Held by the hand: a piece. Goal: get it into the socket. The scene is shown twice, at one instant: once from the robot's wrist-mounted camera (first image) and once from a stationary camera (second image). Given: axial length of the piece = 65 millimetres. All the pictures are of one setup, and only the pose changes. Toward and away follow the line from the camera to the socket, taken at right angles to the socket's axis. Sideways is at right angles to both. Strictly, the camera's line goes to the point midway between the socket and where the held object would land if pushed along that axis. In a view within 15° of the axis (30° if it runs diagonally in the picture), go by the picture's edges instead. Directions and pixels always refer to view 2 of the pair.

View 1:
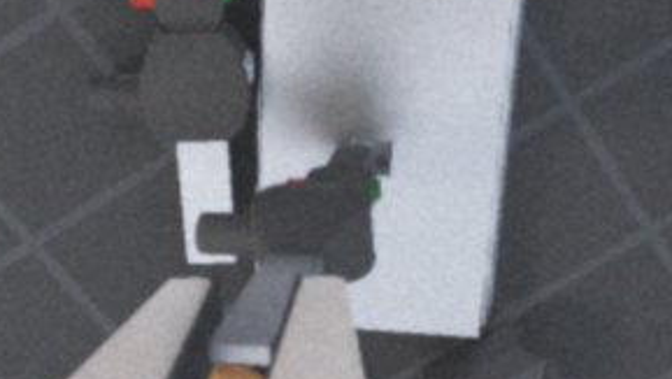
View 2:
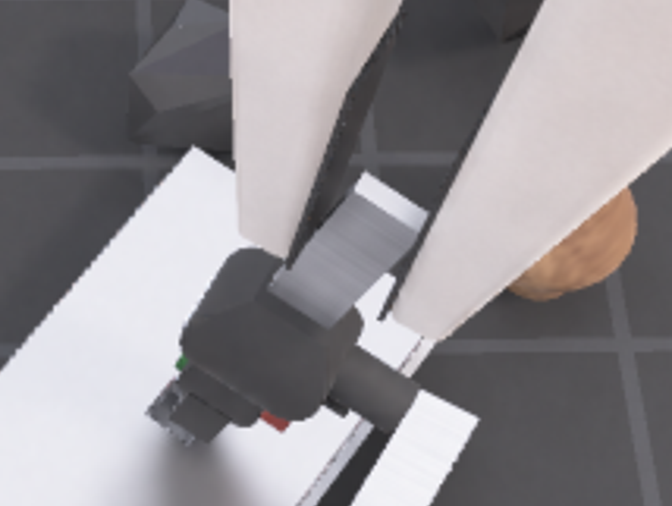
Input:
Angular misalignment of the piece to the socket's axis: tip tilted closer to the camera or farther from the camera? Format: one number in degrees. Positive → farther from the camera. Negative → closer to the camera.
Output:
1
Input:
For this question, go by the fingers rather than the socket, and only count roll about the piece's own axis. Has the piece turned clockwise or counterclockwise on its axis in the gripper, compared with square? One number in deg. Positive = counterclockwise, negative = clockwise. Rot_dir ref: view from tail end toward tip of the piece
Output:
2
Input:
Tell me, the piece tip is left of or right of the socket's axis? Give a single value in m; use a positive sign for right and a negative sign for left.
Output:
0.002
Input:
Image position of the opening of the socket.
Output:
(181,409)
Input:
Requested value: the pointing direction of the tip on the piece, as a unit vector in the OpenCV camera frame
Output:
[-0.23, 0.32, 0.92]

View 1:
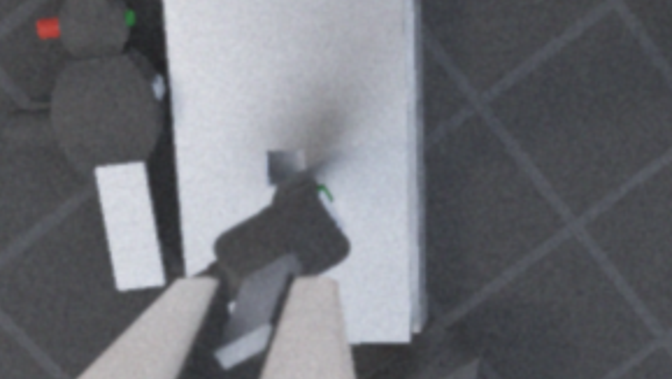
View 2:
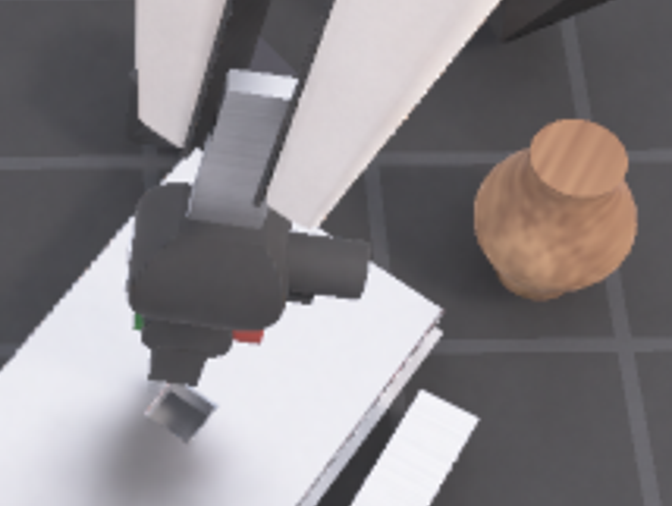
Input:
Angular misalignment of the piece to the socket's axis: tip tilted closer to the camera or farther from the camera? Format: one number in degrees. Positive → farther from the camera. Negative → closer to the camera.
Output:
0
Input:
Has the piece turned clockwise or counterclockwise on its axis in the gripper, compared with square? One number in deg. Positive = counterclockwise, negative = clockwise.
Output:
30
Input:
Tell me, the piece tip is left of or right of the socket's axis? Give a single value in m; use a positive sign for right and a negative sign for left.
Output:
-0.003
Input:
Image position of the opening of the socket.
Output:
(181,409)
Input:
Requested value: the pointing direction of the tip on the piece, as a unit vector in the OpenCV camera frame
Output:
[-0.07, 0.41, 0.91]

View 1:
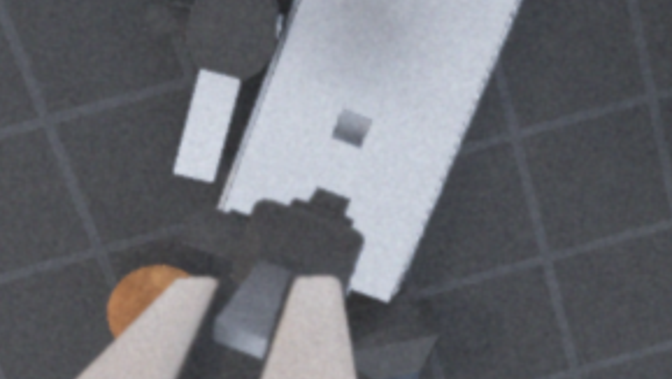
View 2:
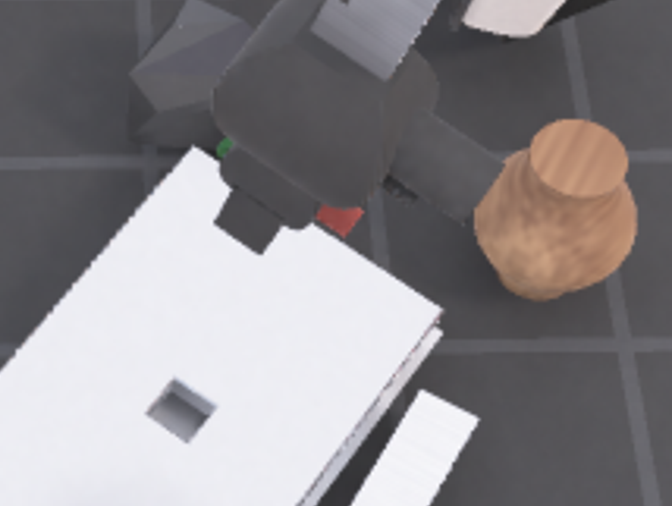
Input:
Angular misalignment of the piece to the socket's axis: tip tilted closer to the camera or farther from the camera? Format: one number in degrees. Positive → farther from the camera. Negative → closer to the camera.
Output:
4
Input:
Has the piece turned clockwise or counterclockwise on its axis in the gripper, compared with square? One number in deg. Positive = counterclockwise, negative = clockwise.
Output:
-20
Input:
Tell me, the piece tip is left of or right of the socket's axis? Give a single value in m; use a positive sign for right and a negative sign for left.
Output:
0.000
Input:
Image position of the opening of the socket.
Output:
(181,409)
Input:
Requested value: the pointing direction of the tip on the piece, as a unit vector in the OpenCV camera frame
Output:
[-0.14, 0.31, 0.94]

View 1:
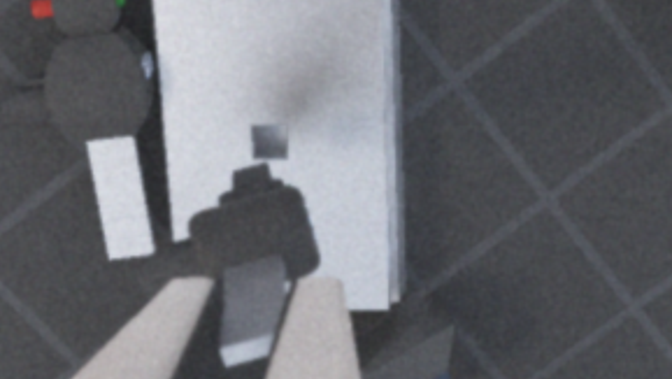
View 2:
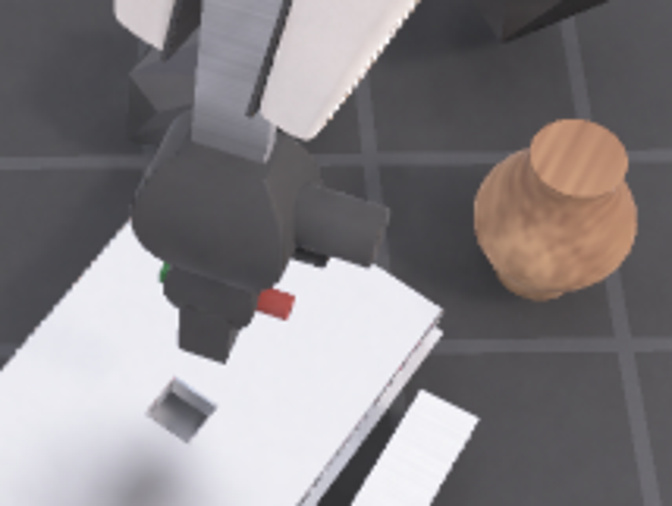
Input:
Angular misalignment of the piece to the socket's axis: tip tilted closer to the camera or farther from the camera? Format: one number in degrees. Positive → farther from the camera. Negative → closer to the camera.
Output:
-4
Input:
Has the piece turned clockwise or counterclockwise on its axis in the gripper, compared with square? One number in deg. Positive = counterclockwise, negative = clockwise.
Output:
12
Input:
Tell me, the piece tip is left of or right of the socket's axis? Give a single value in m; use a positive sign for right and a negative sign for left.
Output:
0.000
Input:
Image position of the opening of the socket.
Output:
(181,409)
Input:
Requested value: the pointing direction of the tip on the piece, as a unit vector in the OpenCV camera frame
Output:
[0.03, 0.51, 0.86]

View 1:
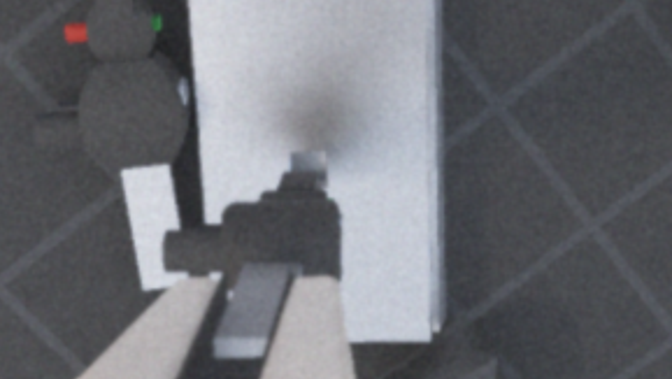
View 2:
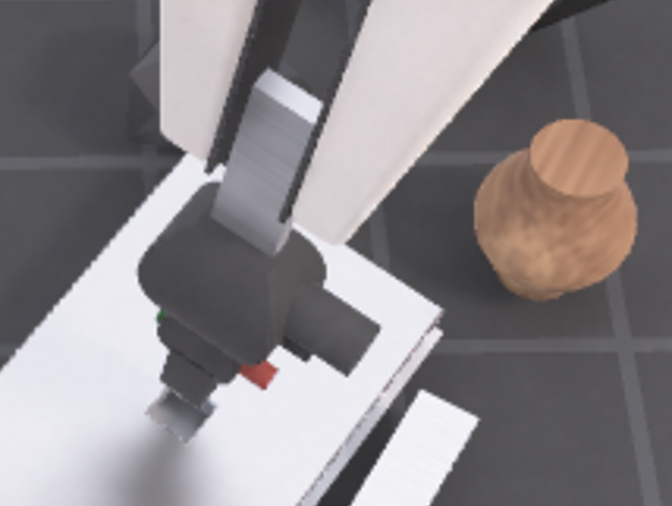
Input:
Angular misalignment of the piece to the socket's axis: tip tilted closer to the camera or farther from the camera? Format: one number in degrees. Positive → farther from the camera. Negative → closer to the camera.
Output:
0
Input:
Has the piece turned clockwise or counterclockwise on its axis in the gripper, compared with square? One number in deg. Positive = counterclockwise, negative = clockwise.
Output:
0
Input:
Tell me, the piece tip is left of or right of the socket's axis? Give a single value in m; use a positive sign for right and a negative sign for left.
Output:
0.000
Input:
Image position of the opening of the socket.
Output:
(181,409)
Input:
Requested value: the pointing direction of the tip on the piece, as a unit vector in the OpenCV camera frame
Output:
[-0.07, 0.41, 0.91]
